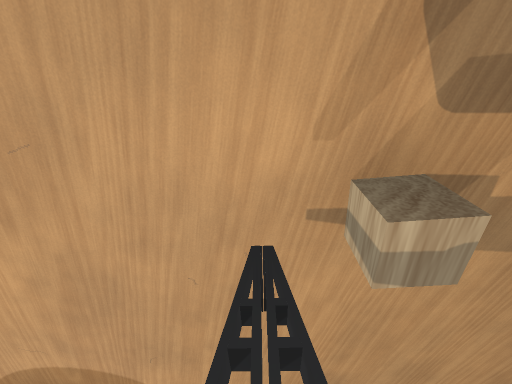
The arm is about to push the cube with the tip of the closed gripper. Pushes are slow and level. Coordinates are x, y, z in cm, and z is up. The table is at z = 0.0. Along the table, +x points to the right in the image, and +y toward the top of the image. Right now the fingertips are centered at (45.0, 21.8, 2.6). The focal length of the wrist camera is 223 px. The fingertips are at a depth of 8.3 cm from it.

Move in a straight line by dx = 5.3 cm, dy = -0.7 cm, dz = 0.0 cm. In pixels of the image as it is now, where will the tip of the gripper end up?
(398, 265)

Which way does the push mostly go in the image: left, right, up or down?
right

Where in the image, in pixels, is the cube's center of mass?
(400, 228)

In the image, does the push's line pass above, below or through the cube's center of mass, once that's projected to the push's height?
Below it

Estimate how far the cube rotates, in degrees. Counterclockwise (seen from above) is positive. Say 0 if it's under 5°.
24
